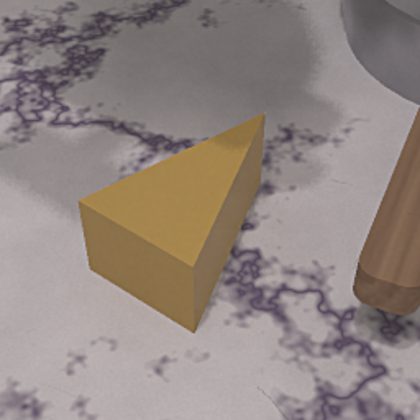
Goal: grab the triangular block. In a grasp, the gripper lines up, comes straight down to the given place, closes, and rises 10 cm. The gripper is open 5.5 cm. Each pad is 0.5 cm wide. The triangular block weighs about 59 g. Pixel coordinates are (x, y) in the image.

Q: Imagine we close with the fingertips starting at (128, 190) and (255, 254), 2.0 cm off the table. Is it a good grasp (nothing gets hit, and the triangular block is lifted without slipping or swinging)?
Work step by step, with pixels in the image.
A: Way in: clear.
The fingers overlap it by 1.6 cm from their tips.
Width at the pads: 3.2 cm
Once gripped, the pads press on it about 20° from head-on.
Weight: about 59 g
Center of mass: (182, 224), 0.2 cm horizontally from the middle of where it's gripped
The pads can hold that.
Answer: Yes.
